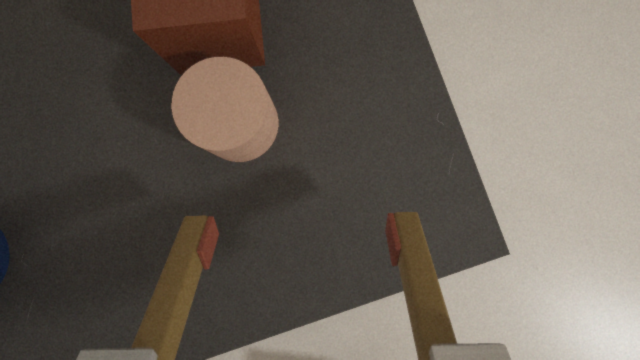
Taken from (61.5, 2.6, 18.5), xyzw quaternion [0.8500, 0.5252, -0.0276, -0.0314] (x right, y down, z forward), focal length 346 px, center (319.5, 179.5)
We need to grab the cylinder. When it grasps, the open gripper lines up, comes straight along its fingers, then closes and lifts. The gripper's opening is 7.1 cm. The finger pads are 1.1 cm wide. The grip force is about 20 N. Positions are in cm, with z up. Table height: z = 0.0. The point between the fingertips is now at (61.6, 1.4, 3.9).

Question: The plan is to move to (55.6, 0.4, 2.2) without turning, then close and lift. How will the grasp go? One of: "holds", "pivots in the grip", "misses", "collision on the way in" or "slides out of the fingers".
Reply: holds
